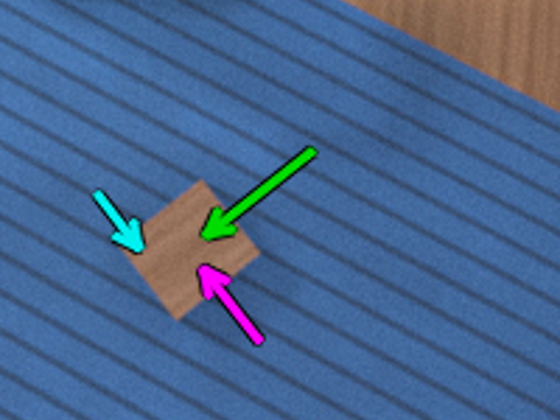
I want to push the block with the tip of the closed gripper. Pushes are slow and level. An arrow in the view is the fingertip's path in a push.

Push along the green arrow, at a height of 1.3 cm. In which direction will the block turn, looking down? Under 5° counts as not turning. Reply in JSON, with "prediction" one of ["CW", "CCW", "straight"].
{"prediction": "straight"}
